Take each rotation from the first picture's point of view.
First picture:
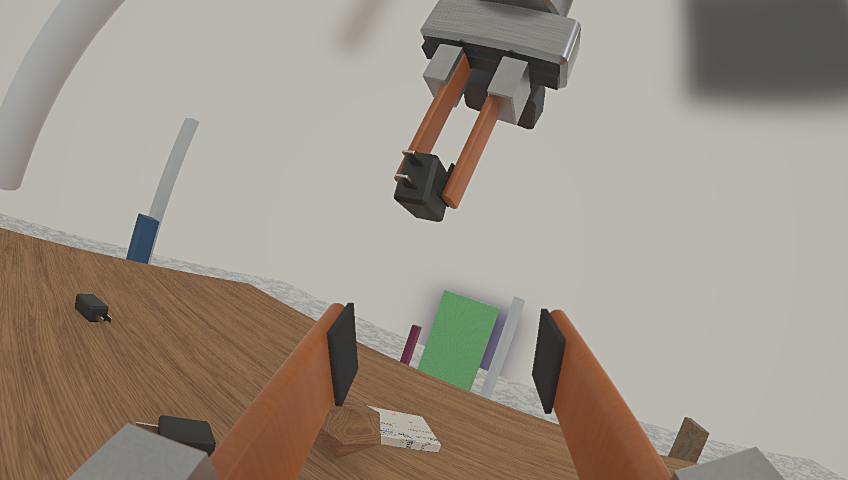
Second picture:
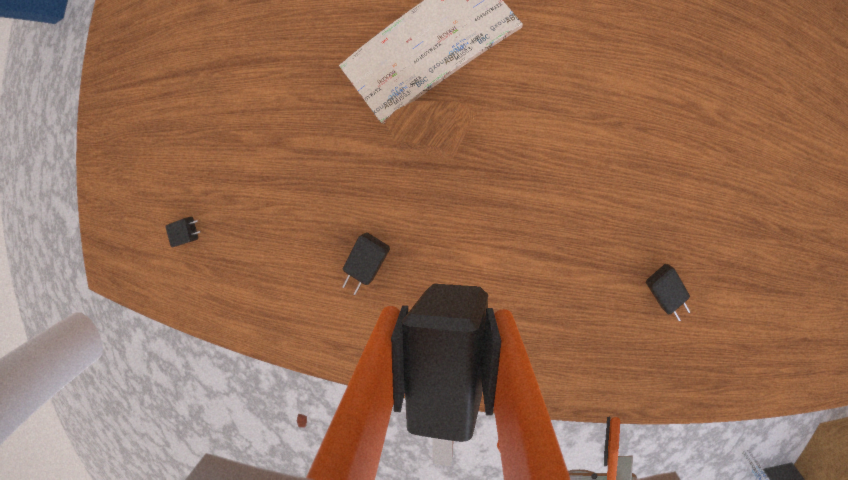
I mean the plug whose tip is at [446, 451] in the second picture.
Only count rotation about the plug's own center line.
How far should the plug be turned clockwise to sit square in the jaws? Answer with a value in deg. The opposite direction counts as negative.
11
